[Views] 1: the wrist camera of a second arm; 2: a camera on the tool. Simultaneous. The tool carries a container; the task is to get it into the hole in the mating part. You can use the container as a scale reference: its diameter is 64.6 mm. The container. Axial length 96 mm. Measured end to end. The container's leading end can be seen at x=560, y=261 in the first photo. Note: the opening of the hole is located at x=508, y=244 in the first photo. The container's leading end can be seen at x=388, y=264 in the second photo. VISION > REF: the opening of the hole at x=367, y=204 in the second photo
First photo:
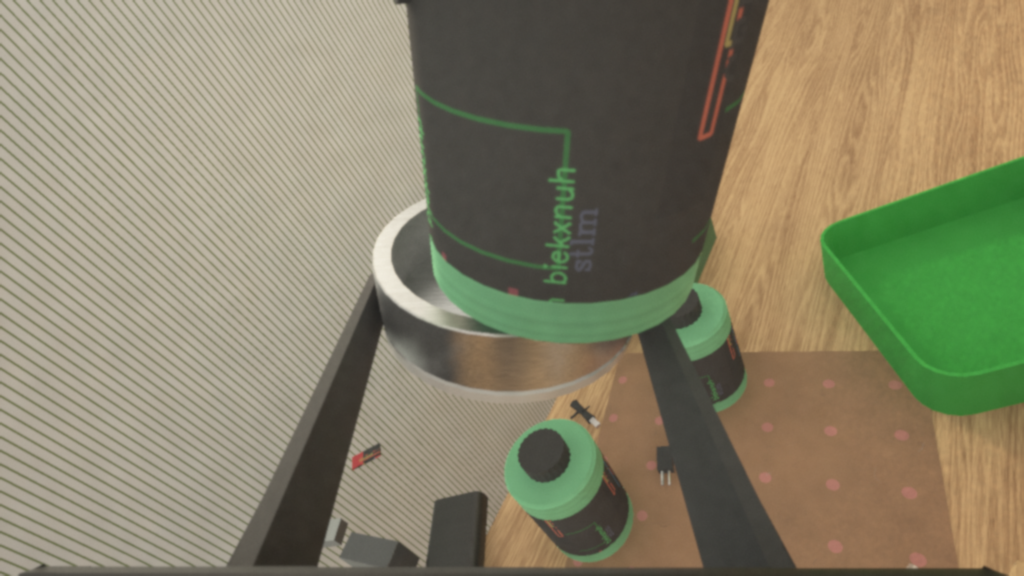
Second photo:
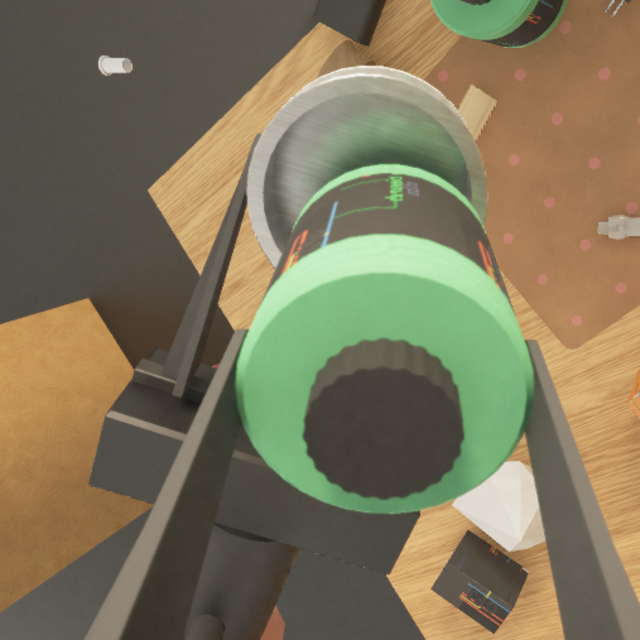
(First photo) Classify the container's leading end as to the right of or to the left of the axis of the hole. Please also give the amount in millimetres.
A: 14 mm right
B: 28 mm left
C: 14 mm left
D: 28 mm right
A
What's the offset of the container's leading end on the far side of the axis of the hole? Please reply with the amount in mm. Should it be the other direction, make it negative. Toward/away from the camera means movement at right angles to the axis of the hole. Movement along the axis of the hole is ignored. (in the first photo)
-14
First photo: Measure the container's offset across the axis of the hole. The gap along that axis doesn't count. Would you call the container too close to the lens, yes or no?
Yes
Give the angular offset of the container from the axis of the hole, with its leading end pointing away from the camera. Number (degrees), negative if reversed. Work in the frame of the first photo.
0.0
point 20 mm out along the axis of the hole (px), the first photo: x=509, y=178
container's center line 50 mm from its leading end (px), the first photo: x=576, y=53
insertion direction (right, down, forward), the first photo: [0.00, 0.79, 0.61]
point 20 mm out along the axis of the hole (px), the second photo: x=364, y=223
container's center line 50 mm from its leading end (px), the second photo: x=386, y=334
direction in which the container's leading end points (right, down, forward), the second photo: [0.02, -0.49, 0.87]
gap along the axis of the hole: 4 mm
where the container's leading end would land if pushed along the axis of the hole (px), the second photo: x=389, y=260
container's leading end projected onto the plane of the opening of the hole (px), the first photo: x=559, y=274
